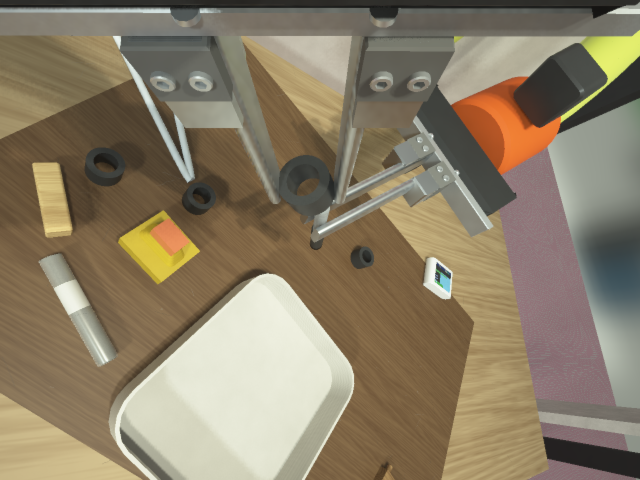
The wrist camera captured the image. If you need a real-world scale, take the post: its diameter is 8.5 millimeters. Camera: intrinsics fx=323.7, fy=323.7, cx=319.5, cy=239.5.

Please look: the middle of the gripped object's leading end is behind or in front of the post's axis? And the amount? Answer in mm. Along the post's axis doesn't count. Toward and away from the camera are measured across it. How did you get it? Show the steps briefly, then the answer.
Leading end at [311, 192], post at [322, 207]
Gap along the axis ≈ 11.4 mm
Pushed straight on, it lands at [311, 199]
Its miss has a component of 6.2 px away from the viewer
Scale that way ≈ 1.62 px/mm
Offset = 6.2 / 1.62 = 3.8 mm
So: behind, 3.8 mm
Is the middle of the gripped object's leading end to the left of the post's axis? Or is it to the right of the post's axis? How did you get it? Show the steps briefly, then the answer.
Leading end at [311, 192], post at [322, 207]
Gap along the axis ≈ 11.4 mm
Pushed straight on, it lands at [311, 199]
Its miss has a component of 12.5 px to the left
Scale that way ≈ 1.71 px/mm
Offset = 12.5 / 1.71 = 7.3 mm
So: left
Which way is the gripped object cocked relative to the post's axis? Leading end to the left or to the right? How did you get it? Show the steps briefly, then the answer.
Leading end at [311, 192]
10 mm back along its center line: [306, 185]
If it were straight, that would be at [312, 185]
The difference has a component of 5.2 px to the left
At about 1.92 px/mm, that's 5.2 / 1.92 = 2.7 mm
Its rear end leans asin(2.7 / 10) = 16° that way, so its leading end points to the right
So: right
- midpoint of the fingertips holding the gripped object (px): [307, 187]
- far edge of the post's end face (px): [323, 200]
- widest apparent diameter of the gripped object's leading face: 49 px
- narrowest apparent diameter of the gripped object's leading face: 44 px
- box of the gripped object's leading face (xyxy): [288, 170, 335, 216]
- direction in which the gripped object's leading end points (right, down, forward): [0.22, 0.23, 0.95]
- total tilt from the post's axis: 16 degrees
